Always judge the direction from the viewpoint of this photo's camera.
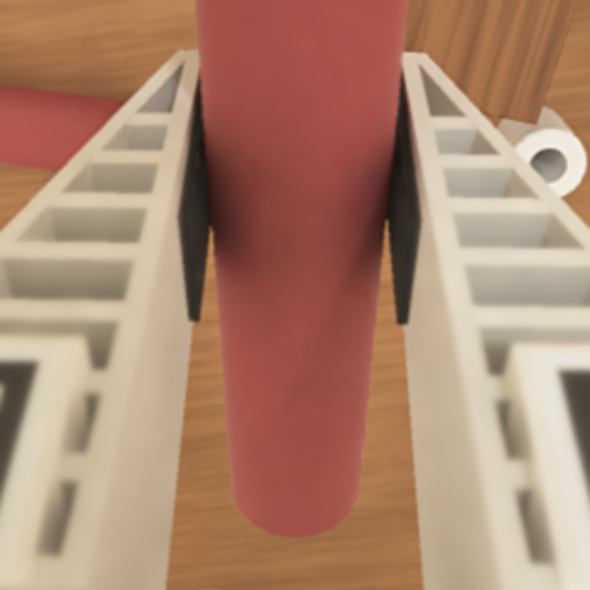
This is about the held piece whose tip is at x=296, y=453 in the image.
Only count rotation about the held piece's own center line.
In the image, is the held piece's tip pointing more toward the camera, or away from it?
away
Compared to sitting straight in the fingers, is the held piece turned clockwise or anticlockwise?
clockwise
